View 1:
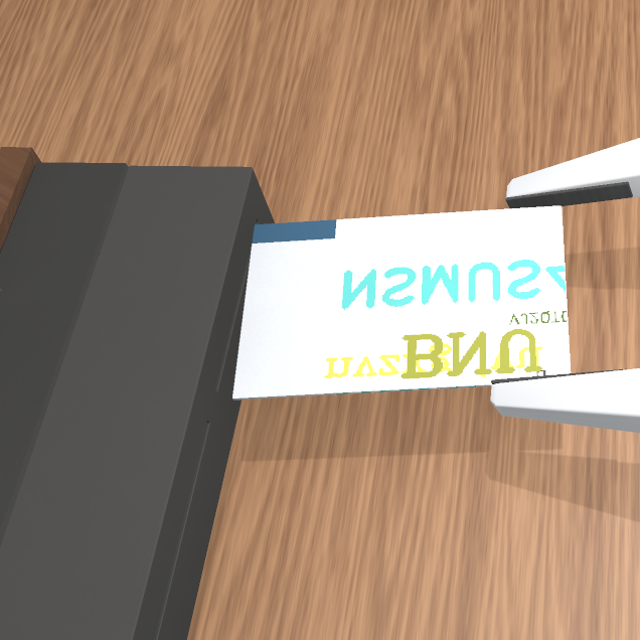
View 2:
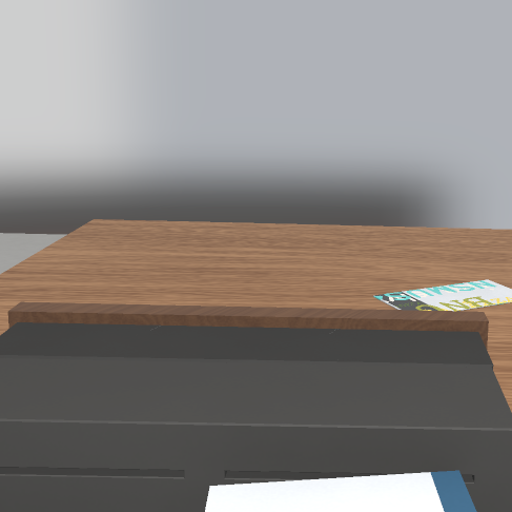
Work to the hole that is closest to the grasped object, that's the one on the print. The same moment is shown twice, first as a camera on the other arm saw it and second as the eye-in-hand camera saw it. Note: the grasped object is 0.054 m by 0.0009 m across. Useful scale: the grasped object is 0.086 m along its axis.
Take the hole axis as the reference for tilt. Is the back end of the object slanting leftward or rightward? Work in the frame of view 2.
It slants rightward.

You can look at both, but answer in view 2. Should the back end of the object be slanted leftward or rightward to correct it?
It should be slanted leftward.

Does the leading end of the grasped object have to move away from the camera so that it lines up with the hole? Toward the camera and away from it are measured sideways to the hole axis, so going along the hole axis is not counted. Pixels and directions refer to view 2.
yes

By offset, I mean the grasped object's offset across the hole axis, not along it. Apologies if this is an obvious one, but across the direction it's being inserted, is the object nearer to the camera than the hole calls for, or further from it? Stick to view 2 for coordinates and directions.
nearer

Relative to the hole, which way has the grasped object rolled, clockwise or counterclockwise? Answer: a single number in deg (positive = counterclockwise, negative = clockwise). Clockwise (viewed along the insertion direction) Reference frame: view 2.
2

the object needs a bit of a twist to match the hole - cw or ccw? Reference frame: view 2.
cw

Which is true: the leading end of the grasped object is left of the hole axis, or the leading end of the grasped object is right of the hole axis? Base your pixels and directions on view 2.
left

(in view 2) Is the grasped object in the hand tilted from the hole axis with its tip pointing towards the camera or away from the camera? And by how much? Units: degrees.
away, 1°

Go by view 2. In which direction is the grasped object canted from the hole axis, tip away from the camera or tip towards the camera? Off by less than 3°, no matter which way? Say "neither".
neither
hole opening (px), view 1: (238, 300)
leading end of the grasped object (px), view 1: (243, 308)
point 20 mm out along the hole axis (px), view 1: (311, 301)
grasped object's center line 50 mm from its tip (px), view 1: (430, 297)
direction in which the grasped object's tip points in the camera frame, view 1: [-1.00, 0.06, 0.05]
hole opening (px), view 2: (349, 477)
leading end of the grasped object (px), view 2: (336, 479)
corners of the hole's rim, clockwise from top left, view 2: (227, 471), (471, 475), (471, 482), (227, 478)
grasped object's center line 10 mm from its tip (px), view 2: (338, 503)
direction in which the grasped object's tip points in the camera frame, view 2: [-0.09, -0.19, 0.98]
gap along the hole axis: 2 mm
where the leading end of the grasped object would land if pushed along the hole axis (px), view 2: (336, 474)
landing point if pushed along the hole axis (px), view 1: (235, 308)

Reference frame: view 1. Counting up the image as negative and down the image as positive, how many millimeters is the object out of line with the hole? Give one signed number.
+2 mm

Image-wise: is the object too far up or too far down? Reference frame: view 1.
Too far down

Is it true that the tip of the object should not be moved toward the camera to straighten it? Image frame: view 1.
Yes

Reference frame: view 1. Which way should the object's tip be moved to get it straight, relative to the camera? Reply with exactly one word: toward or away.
away

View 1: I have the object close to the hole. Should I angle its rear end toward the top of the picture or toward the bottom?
Bottom

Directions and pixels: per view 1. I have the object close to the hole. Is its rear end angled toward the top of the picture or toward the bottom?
Top
